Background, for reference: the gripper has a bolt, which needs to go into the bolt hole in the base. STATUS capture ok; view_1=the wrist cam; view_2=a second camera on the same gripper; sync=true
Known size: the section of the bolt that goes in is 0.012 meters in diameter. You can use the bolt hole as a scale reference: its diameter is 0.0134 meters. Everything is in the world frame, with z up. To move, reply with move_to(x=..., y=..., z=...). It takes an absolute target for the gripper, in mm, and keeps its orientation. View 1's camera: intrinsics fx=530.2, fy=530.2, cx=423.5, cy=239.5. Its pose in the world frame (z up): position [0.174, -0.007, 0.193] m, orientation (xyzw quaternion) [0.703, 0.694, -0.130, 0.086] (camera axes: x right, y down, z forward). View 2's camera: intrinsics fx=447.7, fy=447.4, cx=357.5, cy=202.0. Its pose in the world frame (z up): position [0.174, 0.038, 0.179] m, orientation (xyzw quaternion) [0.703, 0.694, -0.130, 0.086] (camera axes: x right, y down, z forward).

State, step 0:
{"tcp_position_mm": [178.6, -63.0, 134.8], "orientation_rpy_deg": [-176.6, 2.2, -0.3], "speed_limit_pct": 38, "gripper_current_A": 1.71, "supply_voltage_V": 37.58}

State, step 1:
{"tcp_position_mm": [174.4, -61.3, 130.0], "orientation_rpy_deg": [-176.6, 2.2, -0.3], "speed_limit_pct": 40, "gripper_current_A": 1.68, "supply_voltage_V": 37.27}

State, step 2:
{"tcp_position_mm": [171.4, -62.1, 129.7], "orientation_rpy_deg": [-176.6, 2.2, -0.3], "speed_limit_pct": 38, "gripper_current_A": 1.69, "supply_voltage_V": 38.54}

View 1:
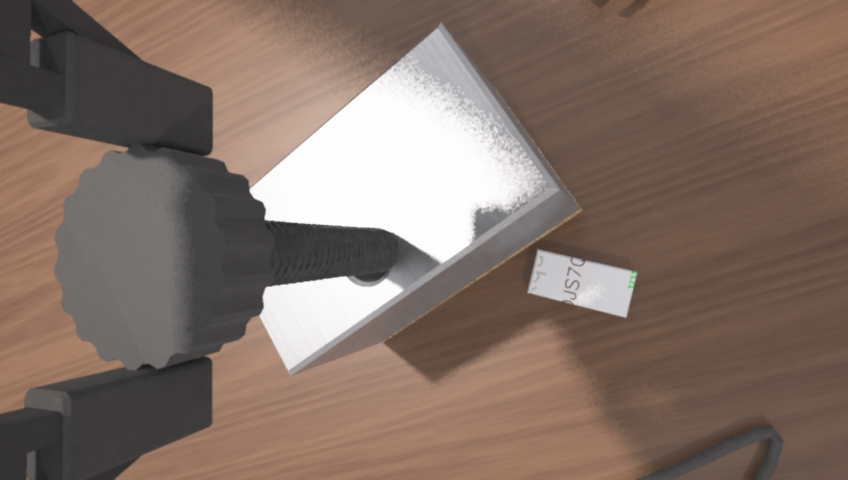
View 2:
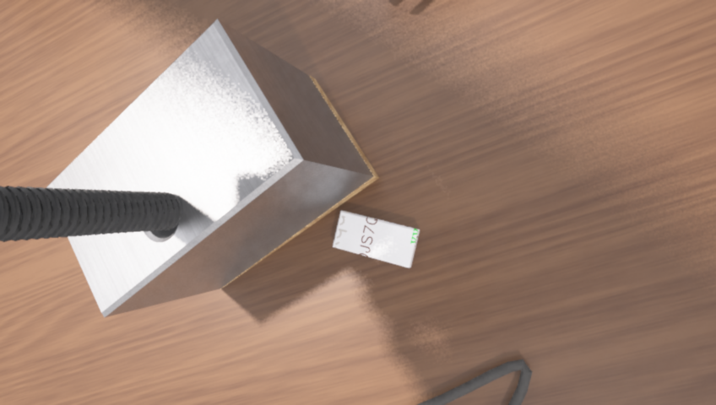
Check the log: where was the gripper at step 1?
[174.4, -61.3, 130.0]
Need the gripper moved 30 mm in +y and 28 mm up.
move_to(x=171.4, y=-32.1, z=157.7)
